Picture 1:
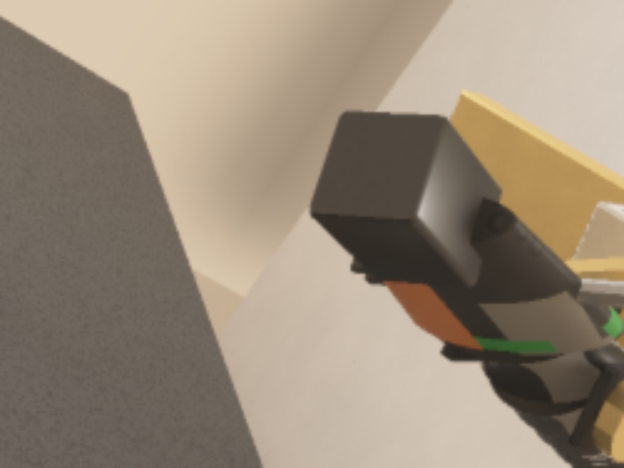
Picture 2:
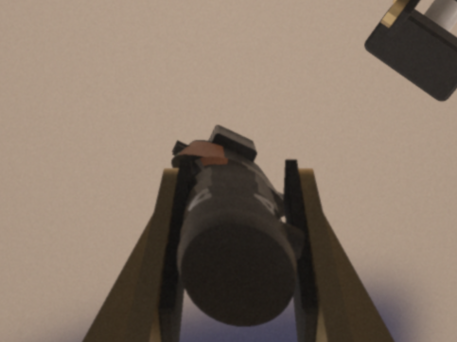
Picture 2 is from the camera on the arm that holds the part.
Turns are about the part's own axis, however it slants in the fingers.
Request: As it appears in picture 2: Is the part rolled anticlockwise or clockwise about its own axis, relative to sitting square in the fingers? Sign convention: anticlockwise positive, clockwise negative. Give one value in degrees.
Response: -25.4
